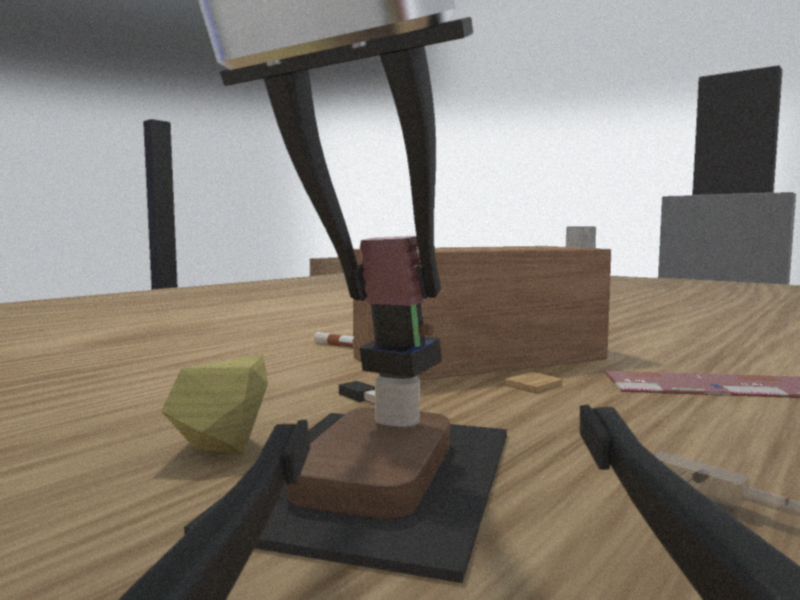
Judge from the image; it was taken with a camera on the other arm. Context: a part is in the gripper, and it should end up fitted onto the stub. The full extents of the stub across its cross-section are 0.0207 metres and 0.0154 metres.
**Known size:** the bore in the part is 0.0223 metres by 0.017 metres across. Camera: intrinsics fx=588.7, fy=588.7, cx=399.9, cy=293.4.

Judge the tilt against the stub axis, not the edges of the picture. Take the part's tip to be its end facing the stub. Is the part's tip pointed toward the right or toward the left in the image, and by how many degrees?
Toward the right, 6°
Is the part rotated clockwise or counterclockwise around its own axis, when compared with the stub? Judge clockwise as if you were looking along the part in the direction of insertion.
Clockwise
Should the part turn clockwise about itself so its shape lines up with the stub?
No
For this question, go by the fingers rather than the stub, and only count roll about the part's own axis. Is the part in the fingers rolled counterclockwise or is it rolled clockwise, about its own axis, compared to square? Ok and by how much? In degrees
Clockwise, 15°
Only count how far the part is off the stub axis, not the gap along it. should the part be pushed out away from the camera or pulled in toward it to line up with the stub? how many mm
pulled in toward the camera, 2.8 mm
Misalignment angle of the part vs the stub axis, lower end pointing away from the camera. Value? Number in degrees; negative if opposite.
+4
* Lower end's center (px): (402, 366)
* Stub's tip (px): (397, 375)
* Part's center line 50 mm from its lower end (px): (390, 258)
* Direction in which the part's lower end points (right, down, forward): [0.11, 0.98, 0.18]
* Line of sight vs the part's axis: 72°
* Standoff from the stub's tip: 3.7 mm
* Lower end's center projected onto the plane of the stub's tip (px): (402, 373)
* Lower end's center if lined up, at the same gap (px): (397, 367)
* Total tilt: 7°
